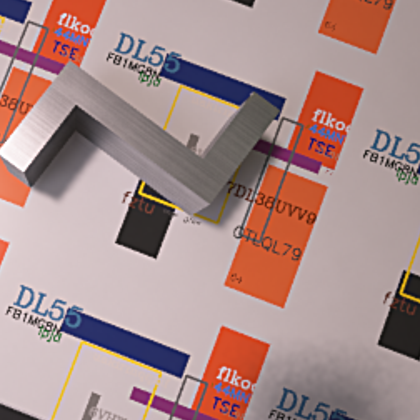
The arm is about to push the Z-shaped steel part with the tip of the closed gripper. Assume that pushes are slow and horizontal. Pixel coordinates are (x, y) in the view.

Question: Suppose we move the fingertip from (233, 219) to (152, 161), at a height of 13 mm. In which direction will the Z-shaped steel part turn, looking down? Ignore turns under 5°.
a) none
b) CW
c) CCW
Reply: a

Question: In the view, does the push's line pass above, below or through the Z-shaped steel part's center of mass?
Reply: Through it

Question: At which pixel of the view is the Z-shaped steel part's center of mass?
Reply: (134, 143)

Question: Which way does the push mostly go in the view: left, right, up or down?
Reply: left
